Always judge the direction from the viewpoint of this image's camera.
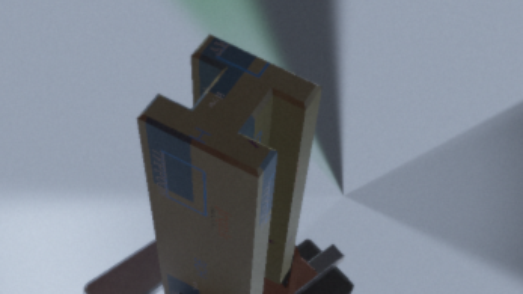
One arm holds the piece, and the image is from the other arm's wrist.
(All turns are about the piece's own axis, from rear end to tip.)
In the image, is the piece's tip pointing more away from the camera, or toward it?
Toward
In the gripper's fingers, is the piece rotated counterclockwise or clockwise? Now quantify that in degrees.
Counterclockwise, 20.6°
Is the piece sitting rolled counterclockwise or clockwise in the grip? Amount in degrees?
Counterclockwise, 20.6°
